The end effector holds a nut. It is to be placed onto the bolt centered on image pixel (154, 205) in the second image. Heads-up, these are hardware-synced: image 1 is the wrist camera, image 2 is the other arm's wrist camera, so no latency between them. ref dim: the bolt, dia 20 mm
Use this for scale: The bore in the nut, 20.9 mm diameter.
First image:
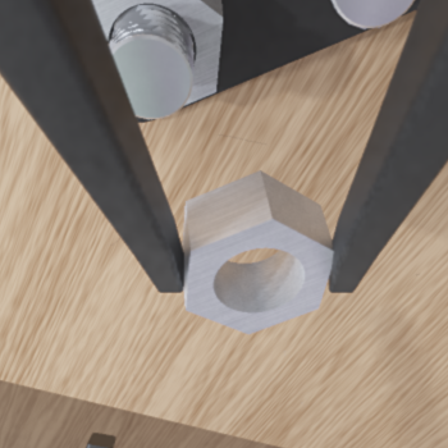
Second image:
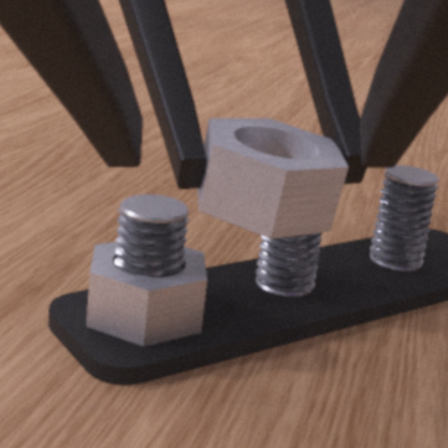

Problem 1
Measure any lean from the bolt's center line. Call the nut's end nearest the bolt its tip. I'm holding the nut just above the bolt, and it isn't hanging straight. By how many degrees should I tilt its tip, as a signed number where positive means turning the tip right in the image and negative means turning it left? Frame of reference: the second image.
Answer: 4.8°
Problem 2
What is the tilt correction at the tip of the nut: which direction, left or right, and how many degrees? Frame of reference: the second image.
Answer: Right, 4.8°
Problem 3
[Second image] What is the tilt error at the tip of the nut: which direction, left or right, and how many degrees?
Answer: Left, 4.8°
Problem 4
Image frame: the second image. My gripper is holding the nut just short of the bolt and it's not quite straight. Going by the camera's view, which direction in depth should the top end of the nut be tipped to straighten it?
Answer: Away from the camera
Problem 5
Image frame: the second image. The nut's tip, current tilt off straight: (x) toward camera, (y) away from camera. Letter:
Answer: y
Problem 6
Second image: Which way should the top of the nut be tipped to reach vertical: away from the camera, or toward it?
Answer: away
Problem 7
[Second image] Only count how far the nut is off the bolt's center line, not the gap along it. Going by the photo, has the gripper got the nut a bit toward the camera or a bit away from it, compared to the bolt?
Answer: A bit toward the camera, 27.4 mm.
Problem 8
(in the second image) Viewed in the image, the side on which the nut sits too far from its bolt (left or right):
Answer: Right
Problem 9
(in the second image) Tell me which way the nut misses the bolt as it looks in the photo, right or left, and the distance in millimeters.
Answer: Right, 27.8 millimeters
